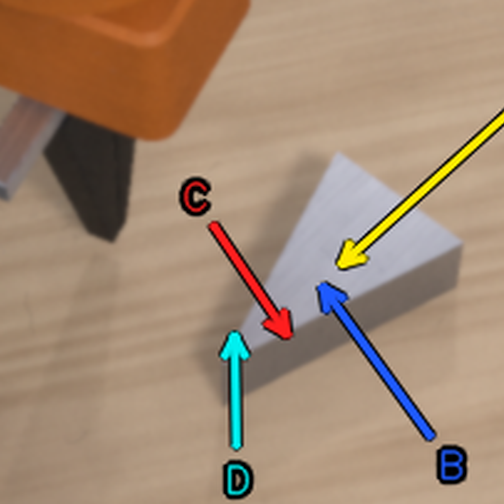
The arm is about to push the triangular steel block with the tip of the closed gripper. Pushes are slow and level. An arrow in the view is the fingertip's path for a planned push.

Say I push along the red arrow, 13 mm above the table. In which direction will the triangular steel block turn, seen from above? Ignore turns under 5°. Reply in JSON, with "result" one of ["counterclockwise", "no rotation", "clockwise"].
{"result": "counterclockwise"}
